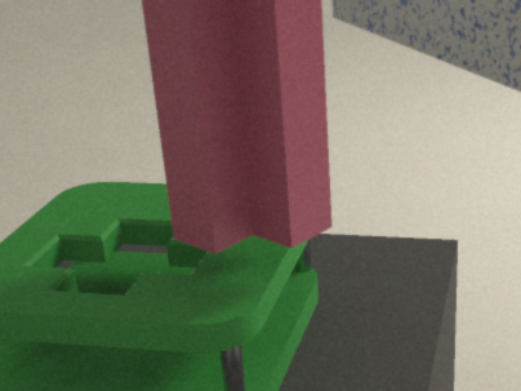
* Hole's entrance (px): (120, 253)
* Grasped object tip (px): (252, 217)
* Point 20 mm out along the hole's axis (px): (109, 178)
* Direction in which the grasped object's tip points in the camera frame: [0.04, 0.87, 0.49]
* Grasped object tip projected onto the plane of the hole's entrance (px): (256, 260)

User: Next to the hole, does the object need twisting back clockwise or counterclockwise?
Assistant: counterclockwise

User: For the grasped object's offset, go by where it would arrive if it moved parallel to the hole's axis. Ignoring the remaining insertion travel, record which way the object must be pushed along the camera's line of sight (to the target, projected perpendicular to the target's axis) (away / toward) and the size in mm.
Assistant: Away, 13 mm

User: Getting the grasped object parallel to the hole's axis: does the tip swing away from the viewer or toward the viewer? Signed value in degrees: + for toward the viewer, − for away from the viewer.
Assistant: 1

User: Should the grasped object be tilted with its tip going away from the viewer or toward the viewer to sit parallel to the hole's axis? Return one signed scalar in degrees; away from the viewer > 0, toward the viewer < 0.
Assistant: -1
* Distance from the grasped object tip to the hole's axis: 3.5 cm
